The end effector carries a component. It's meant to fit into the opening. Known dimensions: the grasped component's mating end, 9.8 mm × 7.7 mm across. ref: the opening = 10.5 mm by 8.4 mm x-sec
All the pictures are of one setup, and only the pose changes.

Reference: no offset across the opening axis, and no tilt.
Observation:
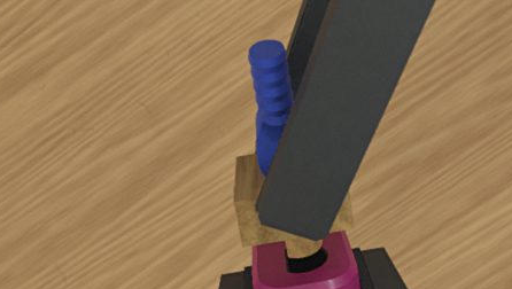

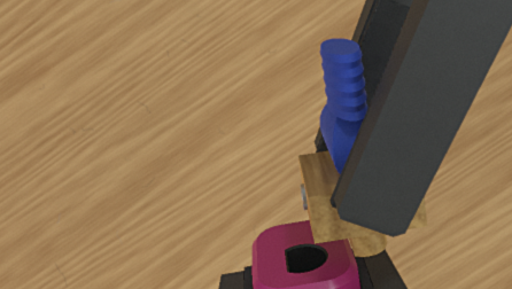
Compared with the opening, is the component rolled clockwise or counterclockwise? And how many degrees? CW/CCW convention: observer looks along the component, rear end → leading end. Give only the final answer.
0 degrees
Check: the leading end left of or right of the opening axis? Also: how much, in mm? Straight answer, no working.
right, 14 mm
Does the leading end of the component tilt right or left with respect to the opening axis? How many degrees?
left, 1 degree
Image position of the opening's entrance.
(301, 257)
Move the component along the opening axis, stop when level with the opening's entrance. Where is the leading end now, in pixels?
(364, 249)

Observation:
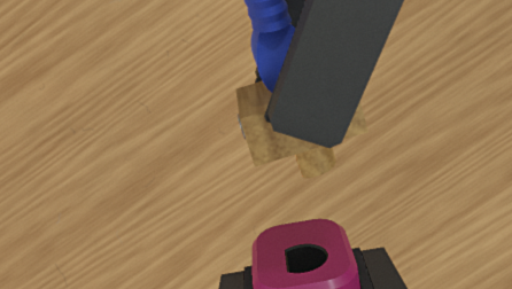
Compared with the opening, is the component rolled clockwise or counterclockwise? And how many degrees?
counterclockwise, 3 degrees
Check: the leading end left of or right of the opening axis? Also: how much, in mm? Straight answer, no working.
right, 5 mm
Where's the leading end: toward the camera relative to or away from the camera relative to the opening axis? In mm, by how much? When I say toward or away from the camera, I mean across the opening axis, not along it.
toward, 1 mm
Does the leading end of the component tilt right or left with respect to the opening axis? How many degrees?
right, 7 degrees
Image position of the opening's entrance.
(301, 257)
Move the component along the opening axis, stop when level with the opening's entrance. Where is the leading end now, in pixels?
(327, 256)

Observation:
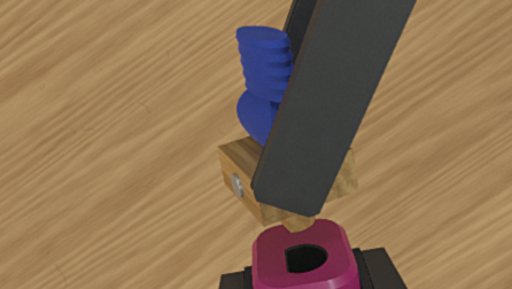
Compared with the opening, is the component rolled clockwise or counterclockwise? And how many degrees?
counterclockwise, 21 degrees
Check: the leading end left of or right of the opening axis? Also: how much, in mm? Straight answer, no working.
0 mm
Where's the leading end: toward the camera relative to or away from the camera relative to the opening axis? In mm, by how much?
away, 6 mm
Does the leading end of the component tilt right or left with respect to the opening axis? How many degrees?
0 degrees
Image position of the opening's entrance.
(301, 257)
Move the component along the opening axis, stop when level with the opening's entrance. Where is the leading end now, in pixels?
(298, 243)

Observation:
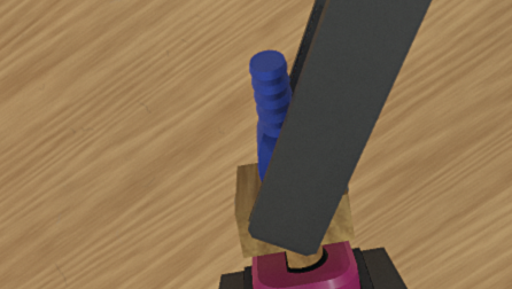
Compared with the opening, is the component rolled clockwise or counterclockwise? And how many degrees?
0 degrees
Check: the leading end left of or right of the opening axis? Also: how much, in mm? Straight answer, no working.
0 mm
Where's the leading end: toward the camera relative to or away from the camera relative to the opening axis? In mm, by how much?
0 mm
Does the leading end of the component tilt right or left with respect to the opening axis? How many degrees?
0 degrees
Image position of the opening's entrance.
(301, 257)
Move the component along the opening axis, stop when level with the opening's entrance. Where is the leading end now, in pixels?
(300, 258)

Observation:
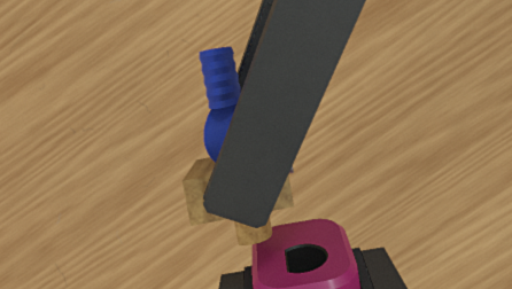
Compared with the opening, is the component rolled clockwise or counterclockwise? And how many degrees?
0 degrees
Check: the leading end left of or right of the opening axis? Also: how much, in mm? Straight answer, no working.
left, 10 mm
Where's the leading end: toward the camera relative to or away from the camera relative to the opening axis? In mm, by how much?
away, 8 mm
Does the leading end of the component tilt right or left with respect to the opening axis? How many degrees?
0 degrees
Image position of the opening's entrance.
(301, 257)
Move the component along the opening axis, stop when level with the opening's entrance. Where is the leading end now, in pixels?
(253, 248)
